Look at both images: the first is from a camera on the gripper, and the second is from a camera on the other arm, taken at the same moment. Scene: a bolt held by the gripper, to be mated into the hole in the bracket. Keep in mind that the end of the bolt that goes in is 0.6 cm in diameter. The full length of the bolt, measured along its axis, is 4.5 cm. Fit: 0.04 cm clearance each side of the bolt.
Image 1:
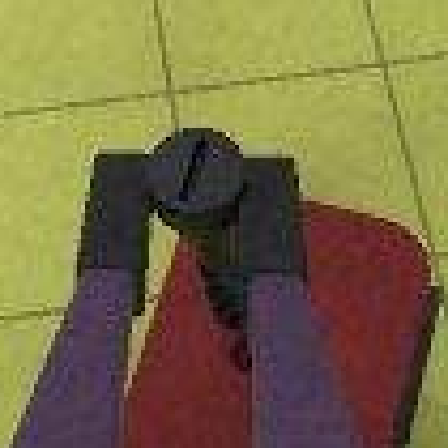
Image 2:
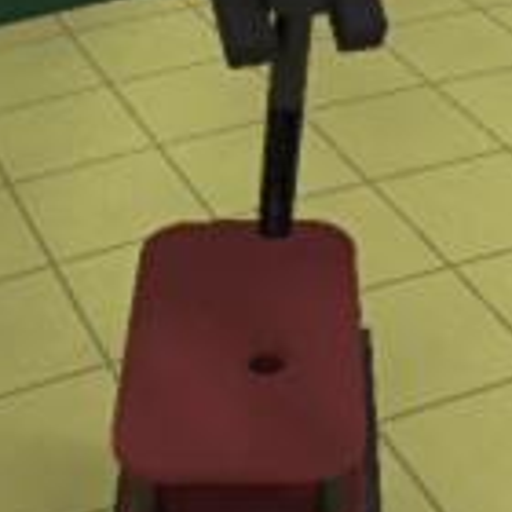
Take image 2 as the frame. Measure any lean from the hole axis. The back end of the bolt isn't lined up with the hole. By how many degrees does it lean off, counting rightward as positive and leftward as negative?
+6°

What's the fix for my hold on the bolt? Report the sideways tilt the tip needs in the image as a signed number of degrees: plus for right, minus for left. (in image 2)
6°

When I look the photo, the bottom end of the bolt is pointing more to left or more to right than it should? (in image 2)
left

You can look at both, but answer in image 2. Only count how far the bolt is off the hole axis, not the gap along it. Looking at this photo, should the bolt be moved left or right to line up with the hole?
It should be moved left.

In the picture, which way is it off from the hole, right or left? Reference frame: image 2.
right

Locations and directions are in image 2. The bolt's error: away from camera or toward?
Away from the camera.

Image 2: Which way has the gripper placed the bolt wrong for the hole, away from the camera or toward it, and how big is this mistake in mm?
Away from the camera, 3.6 mm.

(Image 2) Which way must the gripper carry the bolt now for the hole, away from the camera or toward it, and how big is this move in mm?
Toward the camera, 3.6 mm.

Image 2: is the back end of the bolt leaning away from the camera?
yes

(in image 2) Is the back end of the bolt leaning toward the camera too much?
No

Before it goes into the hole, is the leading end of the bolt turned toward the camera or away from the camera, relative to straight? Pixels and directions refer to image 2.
toward
